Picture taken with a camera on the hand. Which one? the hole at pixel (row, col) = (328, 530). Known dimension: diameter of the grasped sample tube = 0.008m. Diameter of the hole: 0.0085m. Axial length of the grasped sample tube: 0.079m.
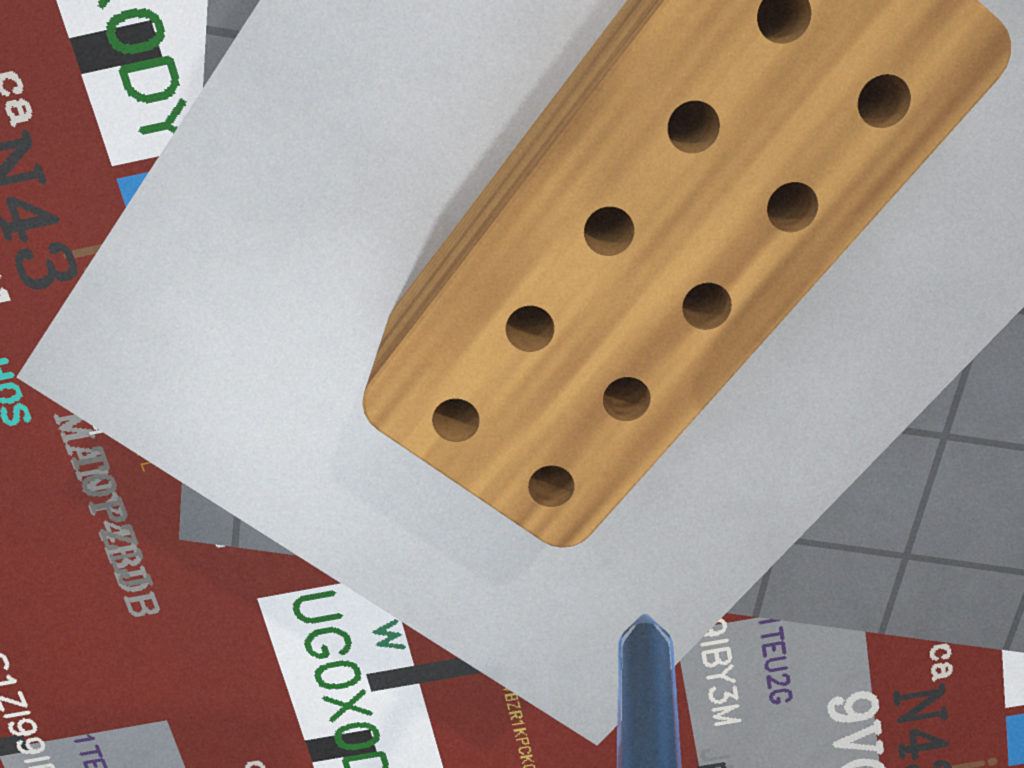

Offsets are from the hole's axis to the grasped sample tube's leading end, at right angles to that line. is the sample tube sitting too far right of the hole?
yes
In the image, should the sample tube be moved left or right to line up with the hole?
Left
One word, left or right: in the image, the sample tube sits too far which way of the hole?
right
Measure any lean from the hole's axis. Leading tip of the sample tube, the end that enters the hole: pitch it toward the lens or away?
Toward the lens
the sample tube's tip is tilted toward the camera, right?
no
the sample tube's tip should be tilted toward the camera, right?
yes
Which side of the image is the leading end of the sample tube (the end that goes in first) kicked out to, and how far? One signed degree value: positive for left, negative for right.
-5°
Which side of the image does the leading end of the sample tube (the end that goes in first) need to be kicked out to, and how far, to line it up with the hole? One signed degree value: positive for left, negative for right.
5°
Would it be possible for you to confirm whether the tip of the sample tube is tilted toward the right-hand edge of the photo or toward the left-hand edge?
It is tilted toward the right-hand edge.
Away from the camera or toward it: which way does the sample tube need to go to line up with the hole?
toward
